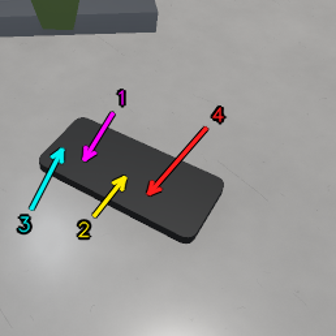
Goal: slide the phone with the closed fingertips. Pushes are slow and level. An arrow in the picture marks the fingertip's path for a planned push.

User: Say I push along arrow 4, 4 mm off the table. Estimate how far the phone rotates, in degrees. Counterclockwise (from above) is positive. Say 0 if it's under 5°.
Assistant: -33
